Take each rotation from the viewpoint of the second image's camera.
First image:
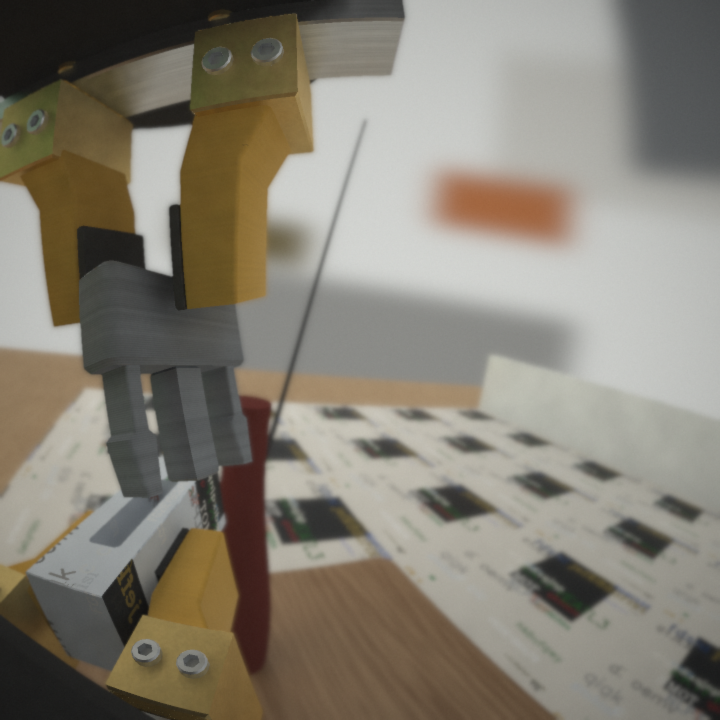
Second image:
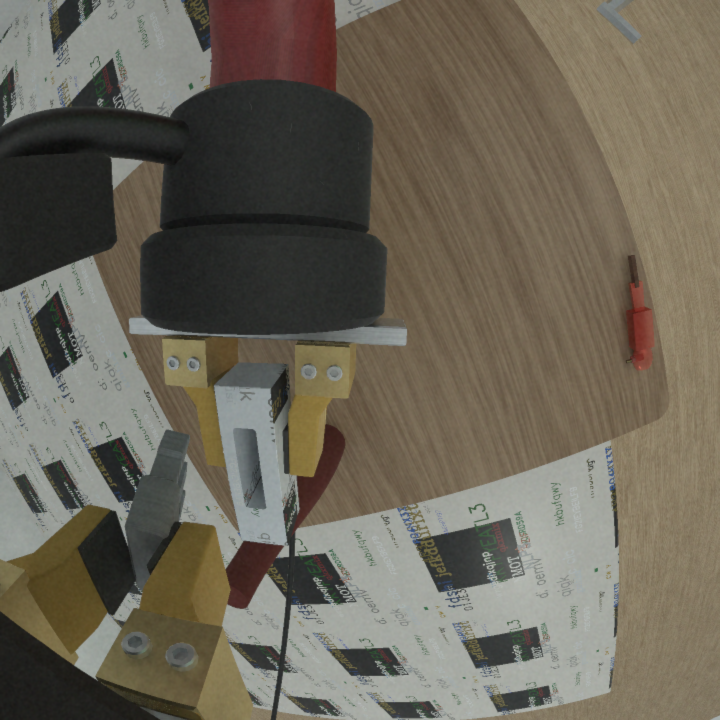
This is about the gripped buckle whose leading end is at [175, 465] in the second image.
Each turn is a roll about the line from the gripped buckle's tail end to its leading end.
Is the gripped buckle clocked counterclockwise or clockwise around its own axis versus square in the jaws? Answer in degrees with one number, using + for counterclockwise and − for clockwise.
-19
